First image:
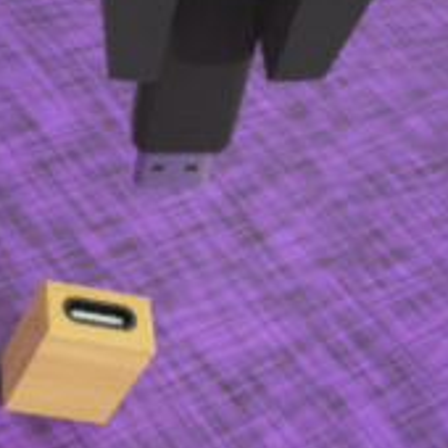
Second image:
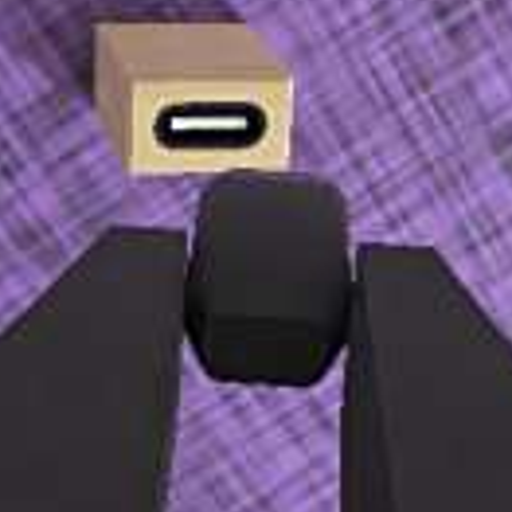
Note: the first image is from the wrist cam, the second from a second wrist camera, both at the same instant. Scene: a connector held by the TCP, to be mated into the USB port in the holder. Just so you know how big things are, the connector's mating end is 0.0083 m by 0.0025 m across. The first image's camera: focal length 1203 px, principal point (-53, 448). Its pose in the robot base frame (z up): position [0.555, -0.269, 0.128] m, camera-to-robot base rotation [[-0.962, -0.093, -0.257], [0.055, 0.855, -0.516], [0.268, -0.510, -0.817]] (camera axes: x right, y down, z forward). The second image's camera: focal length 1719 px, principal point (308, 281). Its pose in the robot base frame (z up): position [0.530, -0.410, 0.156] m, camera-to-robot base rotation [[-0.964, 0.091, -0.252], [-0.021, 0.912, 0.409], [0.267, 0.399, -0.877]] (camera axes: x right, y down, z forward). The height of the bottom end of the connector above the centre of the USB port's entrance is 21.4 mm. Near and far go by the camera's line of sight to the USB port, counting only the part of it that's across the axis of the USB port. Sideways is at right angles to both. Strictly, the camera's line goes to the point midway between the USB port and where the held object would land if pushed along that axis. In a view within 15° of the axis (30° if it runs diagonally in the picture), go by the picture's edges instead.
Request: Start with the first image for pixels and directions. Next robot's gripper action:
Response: Swing the connector's tail end 14° right and 7° farther from the camera, pivoting on its tip. Shift the connector 1 mm right and 2 mm closer to the camera. Then slide it straight in.
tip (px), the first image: (168, 181)
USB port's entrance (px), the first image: (100, 313)
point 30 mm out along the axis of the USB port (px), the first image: (205, 143)
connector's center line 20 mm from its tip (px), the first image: (200, 35)
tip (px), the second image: (274, 184)
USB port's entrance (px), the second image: (210, 126)
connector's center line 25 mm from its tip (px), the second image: (266, 323)
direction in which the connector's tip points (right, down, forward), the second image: [0.00, -0.40, 0.92]
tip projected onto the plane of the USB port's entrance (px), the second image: (212, 97)
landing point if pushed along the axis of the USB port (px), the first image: (98, 297)
